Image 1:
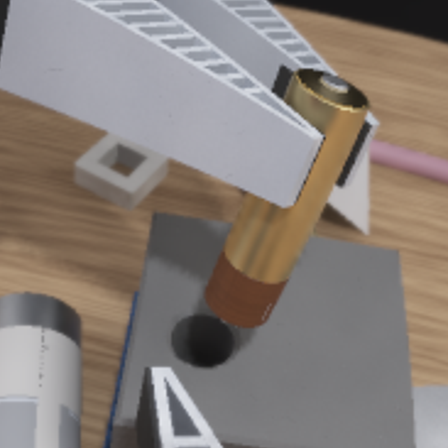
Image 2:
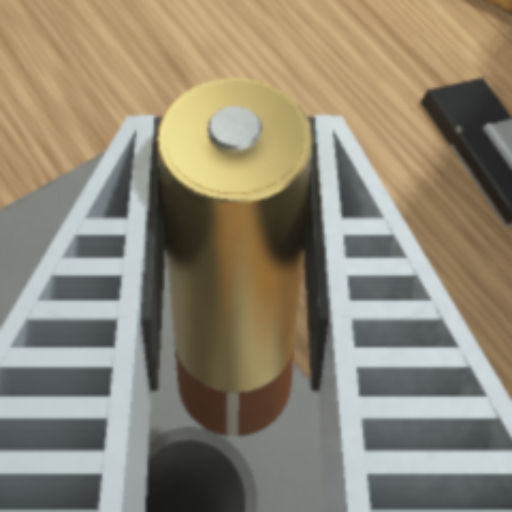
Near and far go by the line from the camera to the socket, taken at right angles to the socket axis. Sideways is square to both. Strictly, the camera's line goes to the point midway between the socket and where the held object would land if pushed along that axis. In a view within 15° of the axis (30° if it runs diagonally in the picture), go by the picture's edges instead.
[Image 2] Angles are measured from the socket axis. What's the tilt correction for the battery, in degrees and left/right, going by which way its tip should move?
13° left
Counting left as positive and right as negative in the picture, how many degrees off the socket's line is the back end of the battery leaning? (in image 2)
13°
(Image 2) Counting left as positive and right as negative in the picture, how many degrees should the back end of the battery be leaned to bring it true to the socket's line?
-13°
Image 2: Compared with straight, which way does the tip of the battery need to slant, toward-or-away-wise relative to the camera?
Toward the camera
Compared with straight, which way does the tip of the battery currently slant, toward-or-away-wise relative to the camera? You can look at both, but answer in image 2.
Away from the camera
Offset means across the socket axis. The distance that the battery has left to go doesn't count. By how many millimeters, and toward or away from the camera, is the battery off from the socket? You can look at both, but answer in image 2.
6 mm away from the camera.
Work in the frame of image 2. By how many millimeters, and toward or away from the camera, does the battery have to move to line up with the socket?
6 mm toward the camera.
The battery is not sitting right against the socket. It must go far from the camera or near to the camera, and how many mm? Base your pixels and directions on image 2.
Near to the camera, by 6 mm.
